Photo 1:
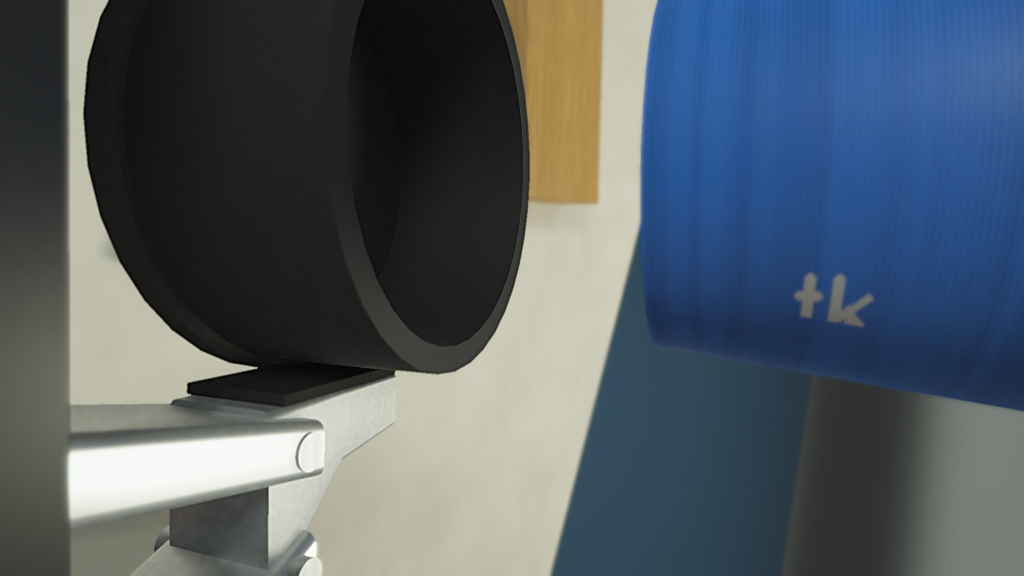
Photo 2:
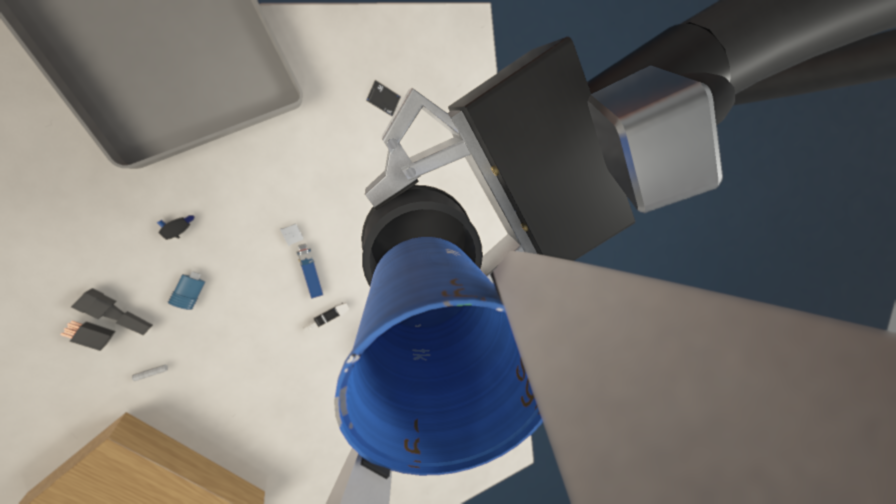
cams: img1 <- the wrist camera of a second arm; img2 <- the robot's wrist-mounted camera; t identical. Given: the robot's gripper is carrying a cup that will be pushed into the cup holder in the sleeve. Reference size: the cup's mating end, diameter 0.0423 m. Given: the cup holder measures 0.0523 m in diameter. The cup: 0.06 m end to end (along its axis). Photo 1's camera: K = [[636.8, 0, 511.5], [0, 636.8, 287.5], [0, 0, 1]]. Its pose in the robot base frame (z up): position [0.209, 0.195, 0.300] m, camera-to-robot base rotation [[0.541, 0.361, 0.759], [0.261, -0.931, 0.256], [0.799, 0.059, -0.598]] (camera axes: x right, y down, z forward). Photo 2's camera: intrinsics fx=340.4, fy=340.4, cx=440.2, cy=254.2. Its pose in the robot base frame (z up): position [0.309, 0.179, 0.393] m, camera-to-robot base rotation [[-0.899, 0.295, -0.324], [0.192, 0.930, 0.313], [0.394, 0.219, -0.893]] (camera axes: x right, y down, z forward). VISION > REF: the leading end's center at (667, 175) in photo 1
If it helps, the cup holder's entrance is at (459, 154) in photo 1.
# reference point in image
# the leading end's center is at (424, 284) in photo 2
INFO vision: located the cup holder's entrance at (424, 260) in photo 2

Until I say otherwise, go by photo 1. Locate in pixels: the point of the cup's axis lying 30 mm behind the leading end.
(952, 169)
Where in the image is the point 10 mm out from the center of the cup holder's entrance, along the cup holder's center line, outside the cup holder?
(529, 151)
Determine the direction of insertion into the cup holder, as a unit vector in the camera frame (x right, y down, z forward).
[-0.94, -0.04, 0.34]
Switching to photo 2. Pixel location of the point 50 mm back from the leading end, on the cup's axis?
(445, 370)
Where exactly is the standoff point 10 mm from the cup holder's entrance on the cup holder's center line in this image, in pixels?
(426, 269)
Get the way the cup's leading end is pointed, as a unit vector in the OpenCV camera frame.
[-0.16, -0.40, 0.90]
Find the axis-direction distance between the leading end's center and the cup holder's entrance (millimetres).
27.4 mm
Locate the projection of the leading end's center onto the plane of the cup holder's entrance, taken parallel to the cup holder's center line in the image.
(417, 258)
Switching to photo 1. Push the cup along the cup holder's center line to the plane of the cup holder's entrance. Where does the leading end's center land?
(464, 178)
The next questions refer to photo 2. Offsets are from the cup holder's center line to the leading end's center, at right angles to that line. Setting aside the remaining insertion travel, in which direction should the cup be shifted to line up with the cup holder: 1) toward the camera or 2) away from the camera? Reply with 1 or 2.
2
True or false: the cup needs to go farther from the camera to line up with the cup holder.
True
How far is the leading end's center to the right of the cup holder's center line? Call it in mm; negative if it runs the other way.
-2.7
